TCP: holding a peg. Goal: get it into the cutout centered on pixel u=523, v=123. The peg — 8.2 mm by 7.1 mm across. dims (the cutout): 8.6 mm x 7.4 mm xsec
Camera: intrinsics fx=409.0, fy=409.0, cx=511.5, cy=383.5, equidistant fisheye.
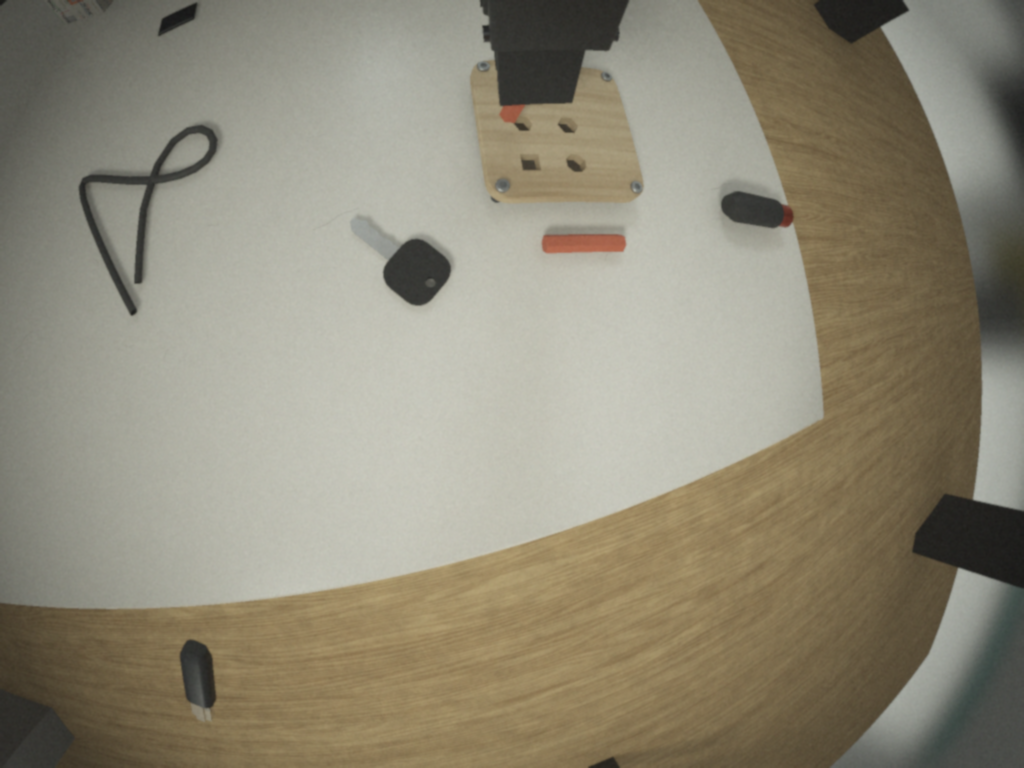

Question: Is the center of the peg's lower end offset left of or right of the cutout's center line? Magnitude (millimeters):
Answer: 6.8 mm left
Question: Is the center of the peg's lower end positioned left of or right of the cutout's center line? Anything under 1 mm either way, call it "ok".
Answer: Left
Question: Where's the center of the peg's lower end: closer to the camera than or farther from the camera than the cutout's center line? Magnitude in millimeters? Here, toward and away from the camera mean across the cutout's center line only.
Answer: 4.7 mm closer
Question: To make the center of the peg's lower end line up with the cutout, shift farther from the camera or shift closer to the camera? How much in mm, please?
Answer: 4.7 mm farther
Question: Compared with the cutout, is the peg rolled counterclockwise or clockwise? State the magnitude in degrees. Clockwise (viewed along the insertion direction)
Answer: 4° clockwise
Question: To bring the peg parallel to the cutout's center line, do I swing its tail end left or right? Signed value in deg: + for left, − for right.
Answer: 3
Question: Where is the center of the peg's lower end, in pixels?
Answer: (508, 115)
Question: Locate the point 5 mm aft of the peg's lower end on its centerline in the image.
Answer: (512, 109)
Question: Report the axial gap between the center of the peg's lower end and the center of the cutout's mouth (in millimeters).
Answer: 7.3
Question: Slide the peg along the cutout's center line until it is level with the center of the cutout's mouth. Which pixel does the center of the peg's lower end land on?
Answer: (504, 125)
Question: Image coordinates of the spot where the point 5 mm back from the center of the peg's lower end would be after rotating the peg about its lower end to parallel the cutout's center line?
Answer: (511, 108)
